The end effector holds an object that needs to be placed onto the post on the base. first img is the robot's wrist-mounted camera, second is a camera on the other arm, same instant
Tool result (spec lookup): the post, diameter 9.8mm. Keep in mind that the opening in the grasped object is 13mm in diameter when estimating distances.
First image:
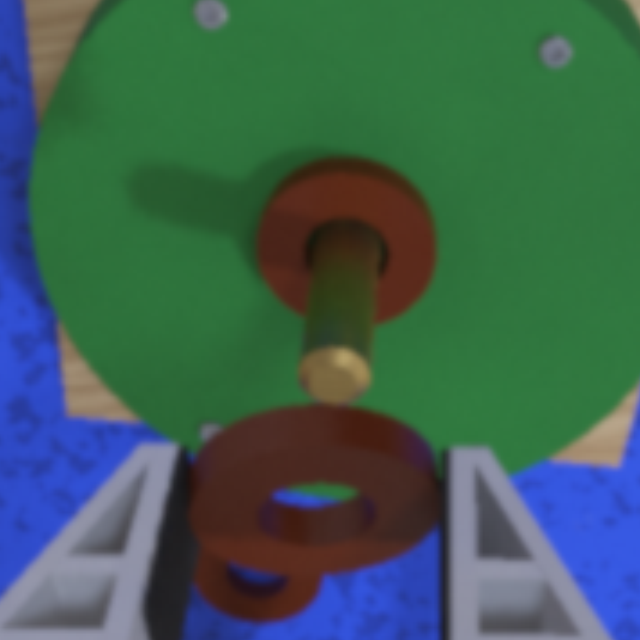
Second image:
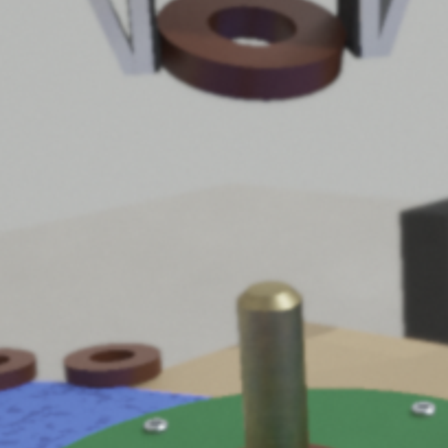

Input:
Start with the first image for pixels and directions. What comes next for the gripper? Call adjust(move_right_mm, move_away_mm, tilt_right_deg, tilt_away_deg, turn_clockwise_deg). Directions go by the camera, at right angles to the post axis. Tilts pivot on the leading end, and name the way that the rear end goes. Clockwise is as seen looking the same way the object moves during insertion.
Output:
adjust(1.1, 12.0, -8, -15, 0)
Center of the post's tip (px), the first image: [333, 384]
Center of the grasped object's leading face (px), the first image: [314, 474]
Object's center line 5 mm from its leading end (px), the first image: [316, 512]
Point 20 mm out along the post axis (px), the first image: [322, 484]
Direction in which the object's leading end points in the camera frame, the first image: [-0.08, -0.86, 0.50]
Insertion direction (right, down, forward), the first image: [0.02, -0.70, 0.72]
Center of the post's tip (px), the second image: [268, 288]
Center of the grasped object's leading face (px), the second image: [249, 59]
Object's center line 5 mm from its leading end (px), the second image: [252, 27]
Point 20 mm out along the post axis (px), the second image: [261, 156]
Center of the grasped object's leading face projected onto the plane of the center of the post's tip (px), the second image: [261, 262]
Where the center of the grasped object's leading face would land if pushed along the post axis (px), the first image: [332, 310]
